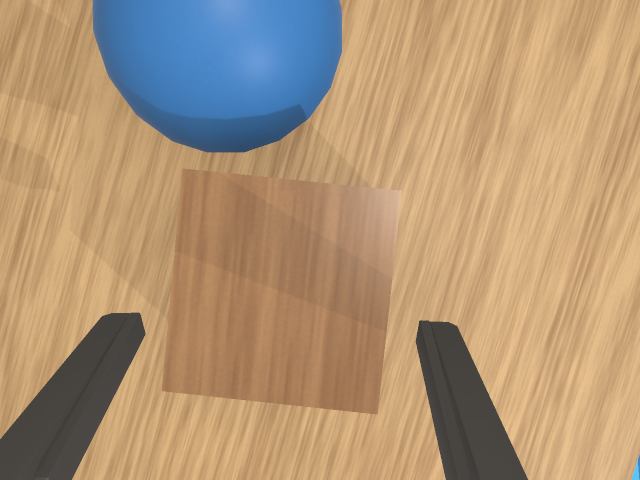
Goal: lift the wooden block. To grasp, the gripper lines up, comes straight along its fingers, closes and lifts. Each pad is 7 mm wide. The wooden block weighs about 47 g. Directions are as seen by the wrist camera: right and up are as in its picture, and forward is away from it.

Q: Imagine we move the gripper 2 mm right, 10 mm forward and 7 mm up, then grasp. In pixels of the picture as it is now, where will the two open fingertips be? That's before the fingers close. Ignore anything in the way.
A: [166, 287] and [415, 293]

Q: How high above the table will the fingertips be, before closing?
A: 23 mm

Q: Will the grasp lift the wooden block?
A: Yes.
